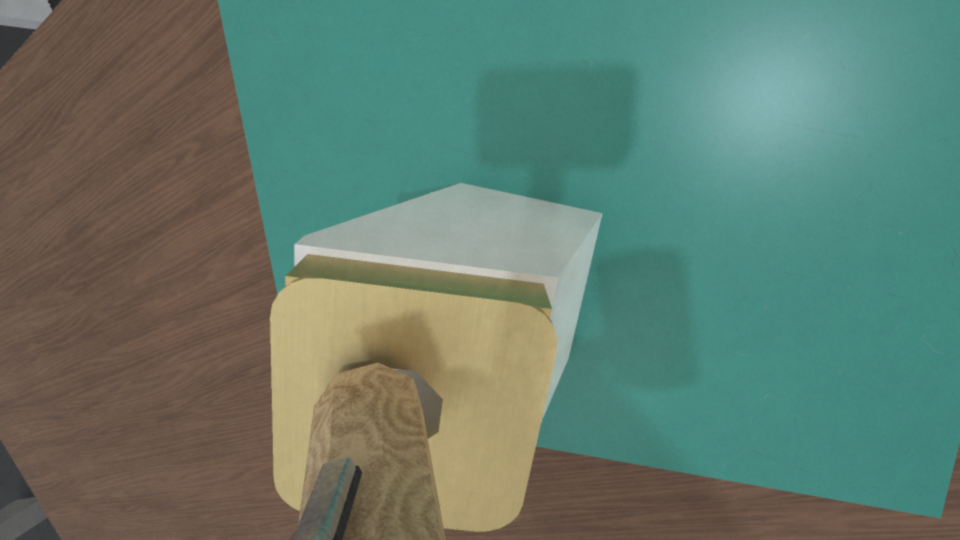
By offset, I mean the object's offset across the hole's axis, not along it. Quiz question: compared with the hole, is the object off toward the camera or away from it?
Toward it

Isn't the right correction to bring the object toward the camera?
No

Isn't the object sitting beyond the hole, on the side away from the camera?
No

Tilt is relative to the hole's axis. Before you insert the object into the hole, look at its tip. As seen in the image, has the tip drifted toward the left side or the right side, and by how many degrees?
The left side, 13 degrees

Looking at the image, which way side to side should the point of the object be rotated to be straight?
Right

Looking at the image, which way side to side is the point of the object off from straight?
Left

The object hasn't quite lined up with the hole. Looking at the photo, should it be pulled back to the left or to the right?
It should be pulled back to the right.

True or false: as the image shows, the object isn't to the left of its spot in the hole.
False

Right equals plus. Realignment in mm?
6.9 mm
